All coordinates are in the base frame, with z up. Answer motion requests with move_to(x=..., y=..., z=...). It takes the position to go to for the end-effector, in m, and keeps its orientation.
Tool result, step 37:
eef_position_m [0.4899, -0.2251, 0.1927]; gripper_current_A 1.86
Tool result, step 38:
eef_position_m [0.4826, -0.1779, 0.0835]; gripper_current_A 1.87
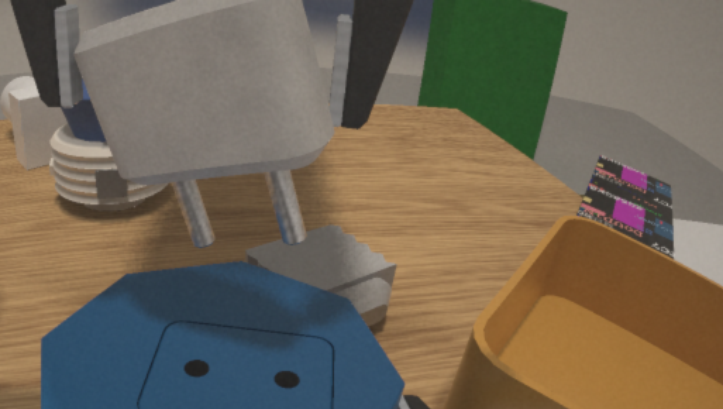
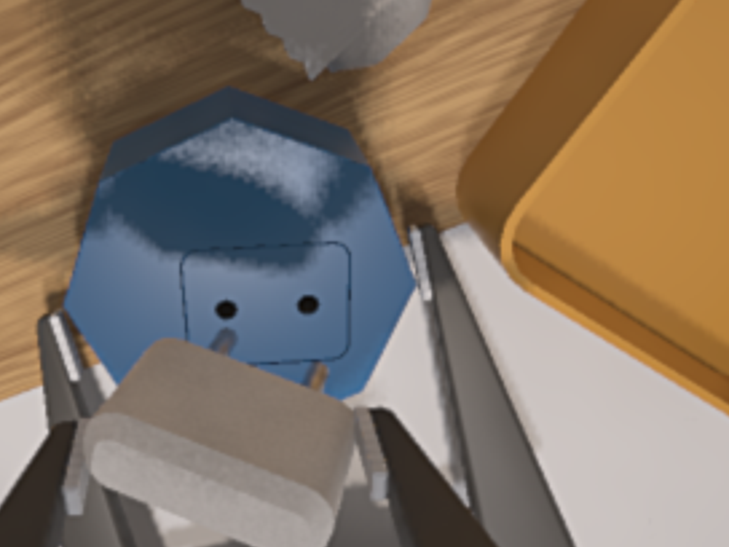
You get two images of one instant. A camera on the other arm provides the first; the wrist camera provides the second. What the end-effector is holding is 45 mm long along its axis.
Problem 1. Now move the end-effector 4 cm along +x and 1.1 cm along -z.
move_to(x=0.5226, y=-0.1779, z=0.0725)
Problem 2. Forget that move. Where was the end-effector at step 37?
[0.4899, -0.2251, 0.1927]
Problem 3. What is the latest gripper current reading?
1.87 A
